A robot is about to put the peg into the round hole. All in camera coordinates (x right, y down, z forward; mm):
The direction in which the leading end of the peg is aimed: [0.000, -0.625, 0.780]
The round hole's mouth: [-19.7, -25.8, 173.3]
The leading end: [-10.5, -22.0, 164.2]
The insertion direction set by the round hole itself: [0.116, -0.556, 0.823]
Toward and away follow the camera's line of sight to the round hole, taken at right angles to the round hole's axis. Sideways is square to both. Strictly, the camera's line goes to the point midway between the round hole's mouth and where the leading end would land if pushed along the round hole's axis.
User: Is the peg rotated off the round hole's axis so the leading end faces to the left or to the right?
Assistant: left
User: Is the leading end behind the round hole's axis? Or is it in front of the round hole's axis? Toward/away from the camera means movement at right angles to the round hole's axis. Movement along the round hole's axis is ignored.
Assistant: in front
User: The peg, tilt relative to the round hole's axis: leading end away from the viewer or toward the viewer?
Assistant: toward
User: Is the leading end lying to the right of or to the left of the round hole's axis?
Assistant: right
